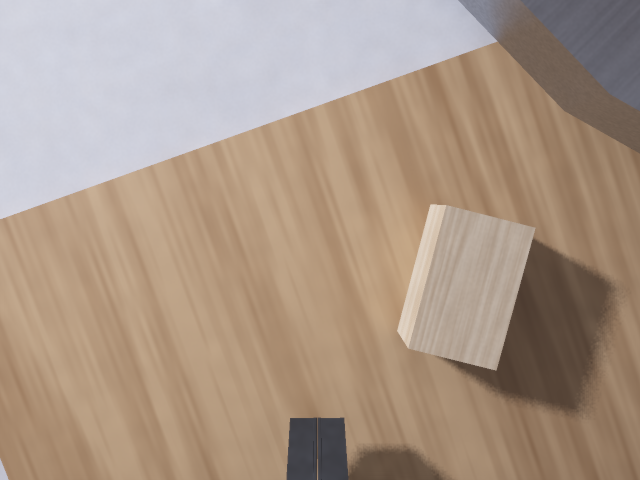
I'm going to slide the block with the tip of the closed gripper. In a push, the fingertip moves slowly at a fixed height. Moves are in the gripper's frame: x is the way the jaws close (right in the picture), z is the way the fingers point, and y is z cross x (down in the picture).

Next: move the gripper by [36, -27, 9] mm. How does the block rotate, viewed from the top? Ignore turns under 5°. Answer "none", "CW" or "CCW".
CCW

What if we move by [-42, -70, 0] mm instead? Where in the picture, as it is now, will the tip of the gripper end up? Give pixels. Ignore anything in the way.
[94, 148]

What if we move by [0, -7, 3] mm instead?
[317, 408]
